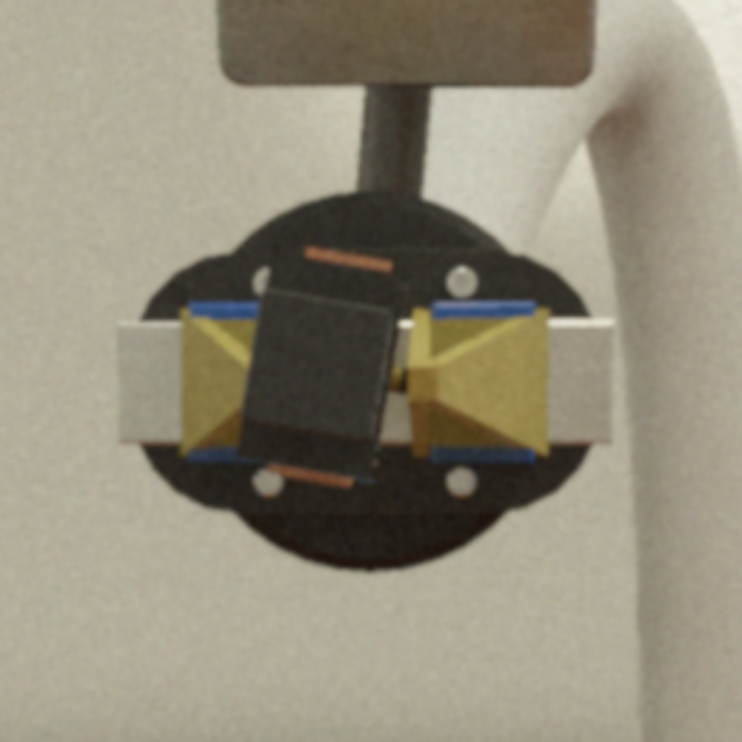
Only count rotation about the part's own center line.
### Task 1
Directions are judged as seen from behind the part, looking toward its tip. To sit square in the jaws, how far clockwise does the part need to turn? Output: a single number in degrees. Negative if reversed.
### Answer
10
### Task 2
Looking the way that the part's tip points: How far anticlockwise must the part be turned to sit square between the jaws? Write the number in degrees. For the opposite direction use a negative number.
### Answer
-10
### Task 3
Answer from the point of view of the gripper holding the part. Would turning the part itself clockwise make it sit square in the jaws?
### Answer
yes
